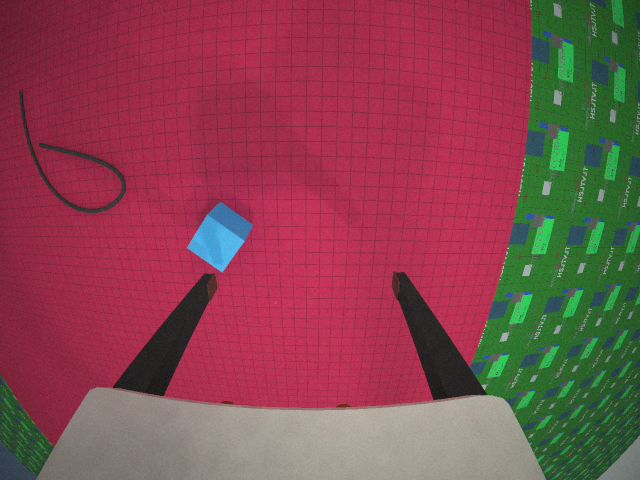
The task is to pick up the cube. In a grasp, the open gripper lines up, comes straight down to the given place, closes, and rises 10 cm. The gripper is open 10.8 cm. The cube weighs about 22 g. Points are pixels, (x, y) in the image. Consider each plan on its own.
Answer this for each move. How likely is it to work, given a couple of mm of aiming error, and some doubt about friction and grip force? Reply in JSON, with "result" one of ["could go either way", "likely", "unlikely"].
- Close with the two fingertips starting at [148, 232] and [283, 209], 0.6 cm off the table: {"result": "unlikely"}
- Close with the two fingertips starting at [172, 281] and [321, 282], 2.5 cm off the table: {"result": "unlikely"}
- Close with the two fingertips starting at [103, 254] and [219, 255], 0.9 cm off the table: {"result": "unlikely"}
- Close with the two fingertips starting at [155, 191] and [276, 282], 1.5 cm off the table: {"result": "likely"}
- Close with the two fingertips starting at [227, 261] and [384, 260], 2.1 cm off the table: {"result": "unlikely"}
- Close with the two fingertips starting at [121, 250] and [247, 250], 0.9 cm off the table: {"result": "unlikely"}
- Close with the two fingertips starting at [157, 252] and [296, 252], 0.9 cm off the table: {"result": "unlikely"}
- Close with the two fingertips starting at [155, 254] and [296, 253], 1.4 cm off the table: {"result": "unlikely"}
